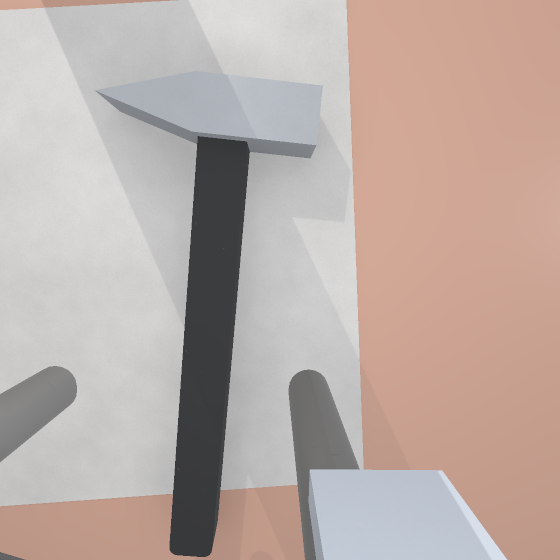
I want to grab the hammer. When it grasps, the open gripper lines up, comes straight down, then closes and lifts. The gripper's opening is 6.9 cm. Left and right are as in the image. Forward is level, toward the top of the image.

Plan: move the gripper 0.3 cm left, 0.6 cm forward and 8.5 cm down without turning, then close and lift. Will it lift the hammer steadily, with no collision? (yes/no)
no
